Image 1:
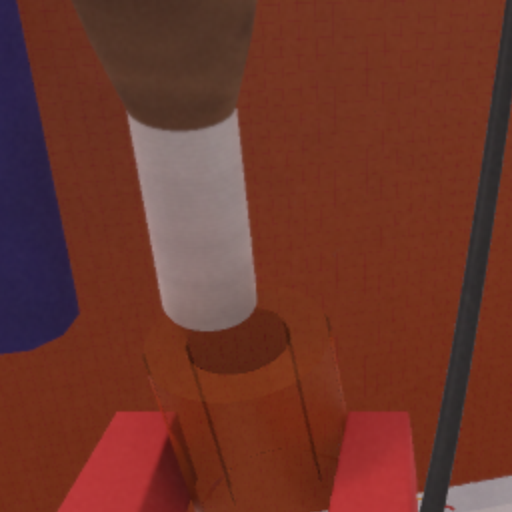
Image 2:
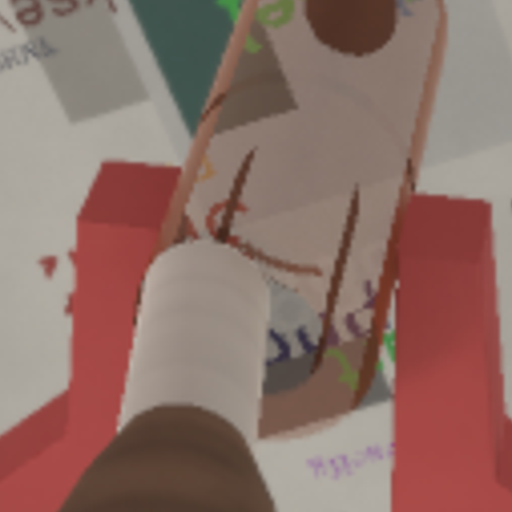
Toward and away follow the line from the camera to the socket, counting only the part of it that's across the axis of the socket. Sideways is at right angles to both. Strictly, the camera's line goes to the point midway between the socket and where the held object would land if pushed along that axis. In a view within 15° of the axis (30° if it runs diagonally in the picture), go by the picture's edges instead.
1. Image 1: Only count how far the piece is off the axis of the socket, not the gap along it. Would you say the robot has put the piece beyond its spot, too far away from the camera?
Yes
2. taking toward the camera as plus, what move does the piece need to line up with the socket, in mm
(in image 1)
+4 mm
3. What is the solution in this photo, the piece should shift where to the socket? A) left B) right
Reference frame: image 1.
B
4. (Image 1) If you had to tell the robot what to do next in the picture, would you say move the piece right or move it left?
I'd say move it right.
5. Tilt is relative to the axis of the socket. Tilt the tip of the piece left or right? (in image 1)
Right
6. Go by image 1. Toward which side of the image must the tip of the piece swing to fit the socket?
Right
